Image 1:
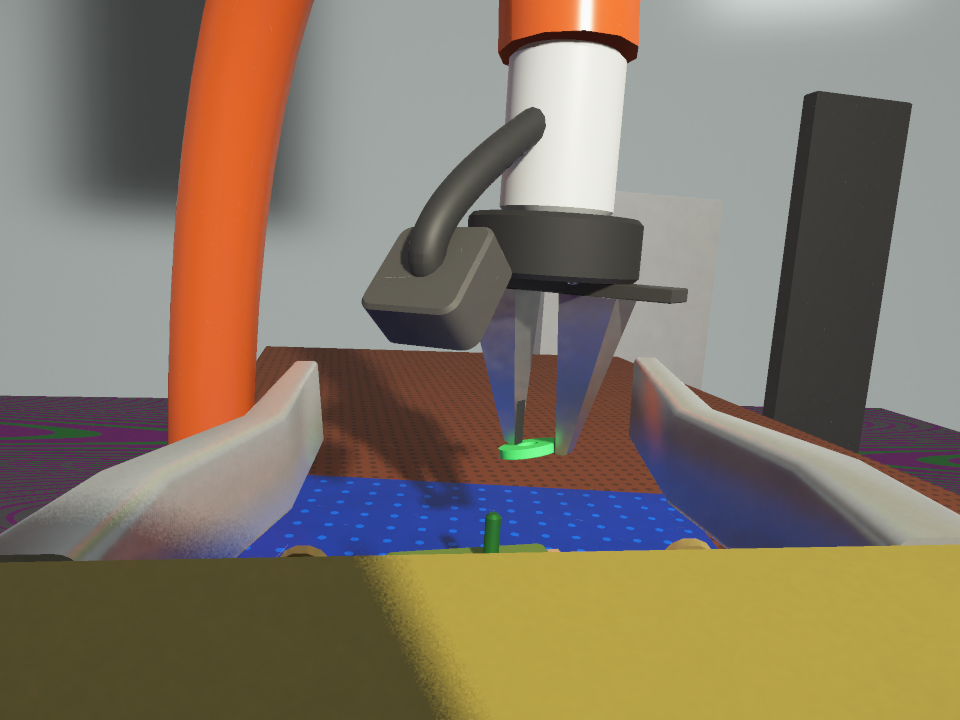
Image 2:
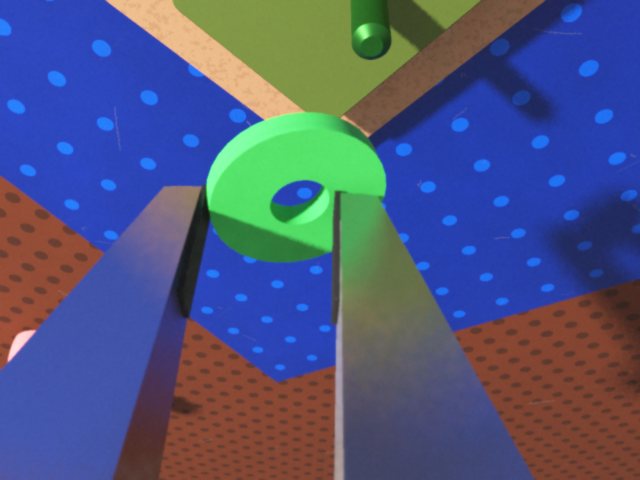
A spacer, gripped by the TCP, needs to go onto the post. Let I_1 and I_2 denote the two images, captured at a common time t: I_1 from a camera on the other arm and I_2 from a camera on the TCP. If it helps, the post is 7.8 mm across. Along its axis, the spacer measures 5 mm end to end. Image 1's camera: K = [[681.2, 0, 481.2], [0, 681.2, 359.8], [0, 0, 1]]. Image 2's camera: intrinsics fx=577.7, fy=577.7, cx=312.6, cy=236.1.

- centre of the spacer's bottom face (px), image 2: [294, 184]
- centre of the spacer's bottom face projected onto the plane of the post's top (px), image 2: [302, 78]
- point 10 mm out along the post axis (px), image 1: [494, 493]

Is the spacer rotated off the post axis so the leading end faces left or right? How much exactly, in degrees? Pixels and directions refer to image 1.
13° right

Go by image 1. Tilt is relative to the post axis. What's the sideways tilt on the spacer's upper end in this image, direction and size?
Left, 13°
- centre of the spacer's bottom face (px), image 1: [529, 453]
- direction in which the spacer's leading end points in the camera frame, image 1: [0.16, 0.99, 0.03]
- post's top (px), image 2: [371, 46]
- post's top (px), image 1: [493, 513]
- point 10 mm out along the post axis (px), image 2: [373, 75]

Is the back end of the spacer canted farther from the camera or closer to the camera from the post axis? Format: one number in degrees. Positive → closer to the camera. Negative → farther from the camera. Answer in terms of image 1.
-7

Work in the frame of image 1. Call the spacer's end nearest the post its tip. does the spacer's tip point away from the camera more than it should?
no
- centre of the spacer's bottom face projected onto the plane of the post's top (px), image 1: [524, 515]

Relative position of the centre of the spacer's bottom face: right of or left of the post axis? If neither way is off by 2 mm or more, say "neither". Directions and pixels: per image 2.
left

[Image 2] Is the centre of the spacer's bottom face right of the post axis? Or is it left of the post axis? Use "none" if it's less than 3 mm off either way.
left
